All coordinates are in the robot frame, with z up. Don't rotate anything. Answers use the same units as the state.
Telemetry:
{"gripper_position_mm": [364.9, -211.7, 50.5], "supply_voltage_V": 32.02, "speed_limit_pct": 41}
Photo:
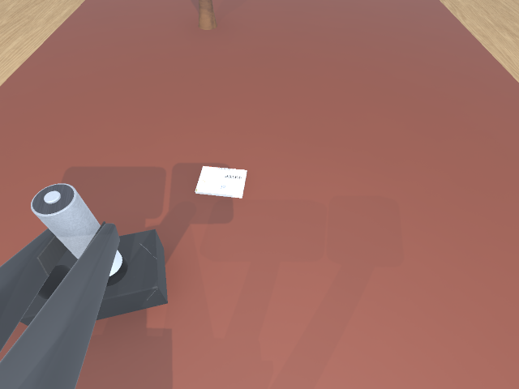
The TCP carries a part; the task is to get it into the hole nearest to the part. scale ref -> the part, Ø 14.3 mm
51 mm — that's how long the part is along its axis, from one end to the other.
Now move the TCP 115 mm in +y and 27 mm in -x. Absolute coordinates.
[337.9, -96.7, 50.5]
